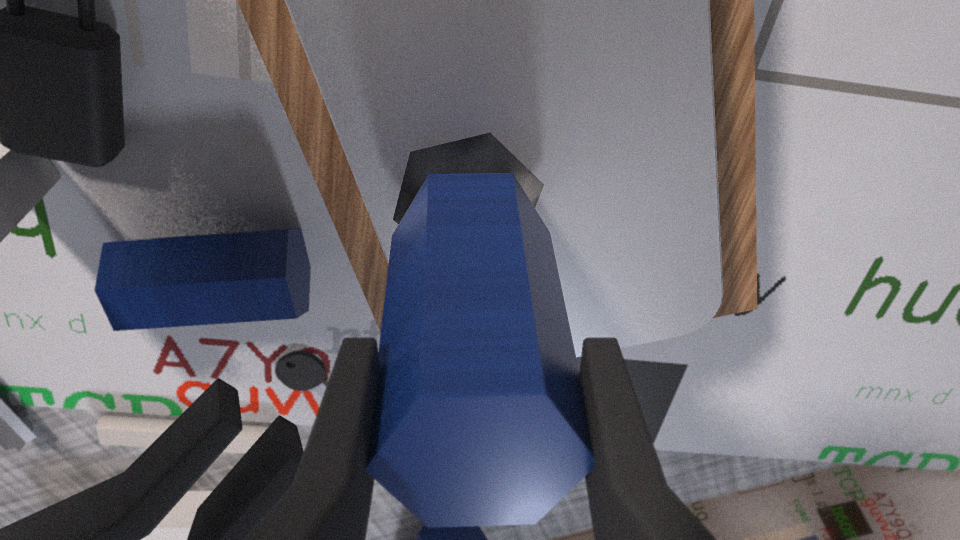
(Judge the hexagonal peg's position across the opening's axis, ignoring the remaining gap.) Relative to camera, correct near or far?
Near
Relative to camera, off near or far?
Far
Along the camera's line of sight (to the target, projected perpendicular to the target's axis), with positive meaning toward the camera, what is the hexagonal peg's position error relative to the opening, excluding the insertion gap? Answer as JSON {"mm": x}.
{"mm": -3}
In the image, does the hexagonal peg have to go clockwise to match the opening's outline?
No.
